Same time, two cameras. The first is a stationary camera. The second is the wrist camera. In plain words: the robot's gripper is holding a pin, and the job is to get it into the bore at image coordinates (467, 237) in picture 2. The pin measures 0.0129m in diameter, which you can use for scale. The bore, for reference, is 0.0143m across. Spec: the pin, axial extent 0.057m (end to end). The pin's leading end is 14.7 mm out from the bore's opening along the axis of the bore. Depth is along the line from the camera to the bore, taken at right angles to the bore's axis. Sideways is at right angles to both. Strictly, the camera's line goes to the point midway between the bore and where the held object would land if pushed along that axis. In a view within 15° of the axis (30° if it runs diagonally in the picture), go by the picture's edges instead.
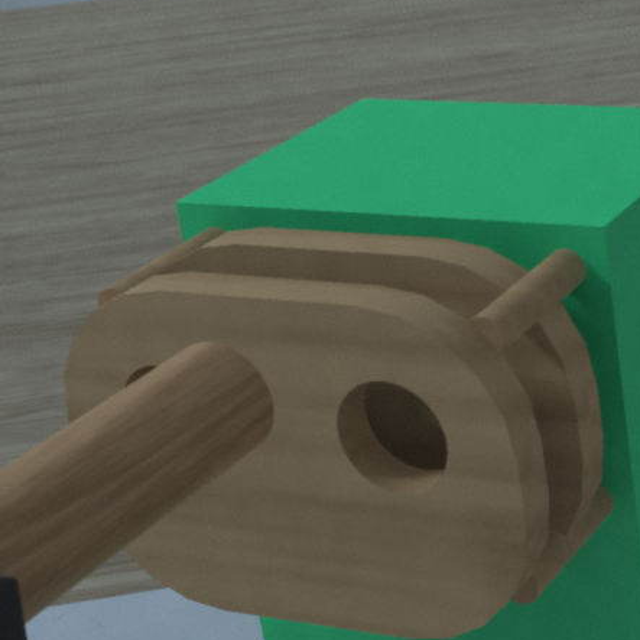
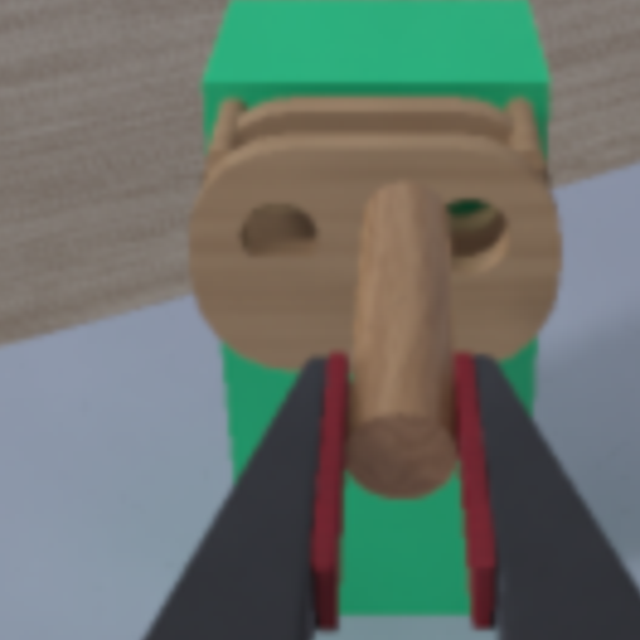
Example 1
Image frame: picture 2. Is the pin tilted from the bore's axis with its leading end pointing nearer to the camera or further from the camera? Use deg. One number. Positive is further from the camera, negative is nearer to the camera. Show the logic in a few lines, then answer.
If it were straight, the pin would be seen about 28° from end-on
It's seen about 29° from end-on
Its rear end leans 29 - 28 = 1° further from the camera, so its leading end points nearer to the camera
Answer: -1
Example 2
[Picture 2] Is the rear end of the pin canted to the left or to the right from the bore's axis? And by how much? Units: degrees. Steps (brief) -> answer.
Leading end at (406, 220)
50 mm back along its center line: (401, 421)
If it were straight, that would be at (410, 420)
The difference has a component of 8.8 px to the left
At about 8.48 px/mm, that's 8.8 / 8.48 = 1.0 mm
Its rear end leans asin(1.0 / 50) = 1° that way, so its leading end points to the right
Answer: left, 1°
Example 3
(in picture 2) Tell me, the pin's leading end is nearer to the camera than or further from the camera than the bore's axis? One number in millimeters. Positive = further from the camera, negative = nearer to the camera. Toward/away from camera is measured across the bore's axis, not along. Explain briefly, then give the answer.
Picture 2: leading end at (406, 220), bore at (467, 237)
Picture 1: leading end at (222, 396), bore at (391, 438)
Let g be the gap along the axis, d the offset away from picture 2's camera, and s the offset to the right in picture 2
s ≈ -9.4 mm
In picture 2 it looks -3.5 mm out along the axis: 0.49 g + 0.87 d + 0.04 s = -3.5
In picture 1 it looks -15.1 mm across the axis (down is positive): 0.81 d + 0.59 s = -15.1
Solving: g = 14.6 mm, d = -11.8 mm
Answer: -11.8
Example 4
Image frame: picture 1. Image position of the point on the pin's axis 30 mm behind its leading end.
(26, 536)
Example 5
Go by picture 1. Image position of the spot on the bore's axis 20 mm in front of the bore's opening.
(293, 524)
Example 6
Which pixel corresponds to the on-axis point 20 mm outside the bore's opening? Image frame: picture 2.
(473, 301)
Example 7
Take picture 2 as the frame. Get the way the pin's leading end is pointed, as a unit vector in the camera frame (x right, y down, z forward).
[-0.03, -0.38, 0.92]
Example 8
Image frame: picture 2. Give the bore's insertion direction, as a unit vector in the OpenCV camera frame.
[-0.05, -0.38, 0.92]
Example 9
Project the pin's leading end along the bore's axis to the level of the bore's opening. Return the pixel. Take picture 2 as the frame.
(405, 176)
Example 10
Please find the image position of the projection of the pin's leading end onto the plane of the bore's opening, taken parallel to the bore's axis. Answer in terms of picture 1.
(299, 341)
